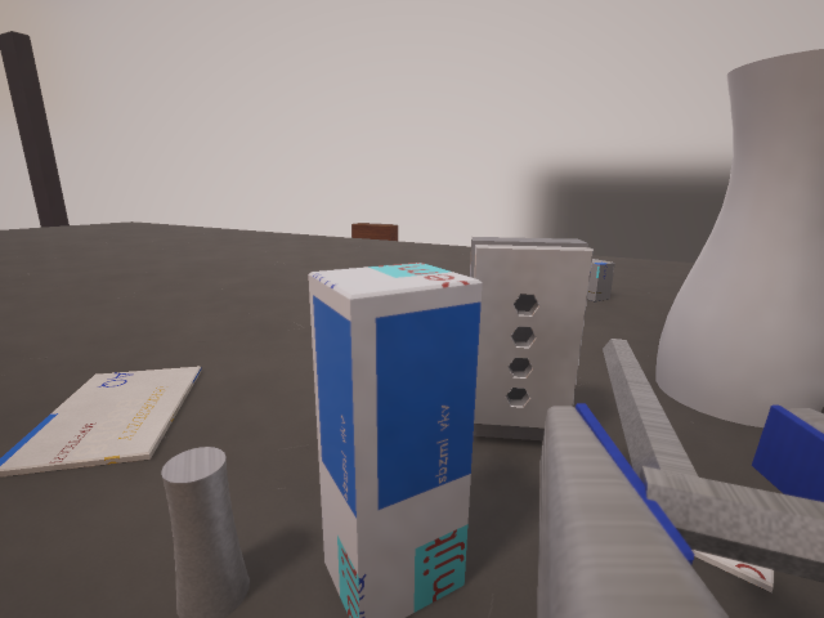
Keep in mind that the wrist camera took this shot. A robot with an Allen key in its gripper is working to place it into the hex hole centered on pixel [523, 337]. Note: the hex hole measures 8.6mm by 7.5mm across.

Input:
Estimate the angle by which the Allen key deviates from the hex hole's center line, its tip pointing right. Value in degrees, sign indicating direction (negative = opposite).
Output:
15

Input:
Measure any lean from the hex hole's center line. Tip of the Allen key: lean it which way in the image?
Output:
Left

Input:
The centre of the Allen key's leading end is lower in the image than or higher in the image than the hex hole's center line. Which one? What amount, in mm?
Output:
Higher, 4 mm

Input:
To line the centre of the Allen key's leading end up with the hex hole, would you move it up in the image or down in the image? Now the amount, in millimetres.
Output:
Down, 4 mm

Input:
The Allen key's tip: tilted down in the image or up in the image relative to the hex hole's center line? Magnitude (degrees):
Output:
Down, 7°

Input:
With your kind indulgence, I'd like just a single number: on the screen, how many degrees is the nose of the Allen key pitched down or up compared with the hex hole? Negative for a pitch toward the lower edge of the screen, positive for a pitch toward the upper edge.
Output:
-7°

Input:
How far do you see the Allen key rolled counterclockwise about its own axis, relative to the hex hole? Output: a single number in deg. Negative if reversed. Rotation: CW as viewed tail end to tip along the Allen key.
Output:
0

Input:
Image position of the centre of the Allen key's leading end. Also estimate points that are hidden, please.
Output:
[617, 350]

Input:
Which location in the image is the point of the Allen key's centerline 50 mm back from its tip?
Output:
[640, 410]

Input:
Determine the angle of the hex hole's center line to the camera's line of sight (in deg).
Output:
21°

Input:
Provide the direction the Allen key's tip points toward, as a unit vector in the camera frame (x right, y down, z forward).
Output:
[0.36, -0.14, 0.92]

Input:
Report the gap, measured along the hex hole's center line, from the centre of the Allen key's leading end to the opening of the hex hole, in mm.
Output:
20 mm

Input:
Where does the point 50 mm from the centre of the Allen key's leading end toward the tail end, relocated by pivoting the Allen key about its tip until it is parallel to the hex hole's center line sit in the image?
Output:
[710, 446]

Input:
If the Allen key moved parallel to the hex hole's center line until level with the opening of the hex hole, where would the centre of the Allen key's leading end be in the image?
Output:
[596, 329]
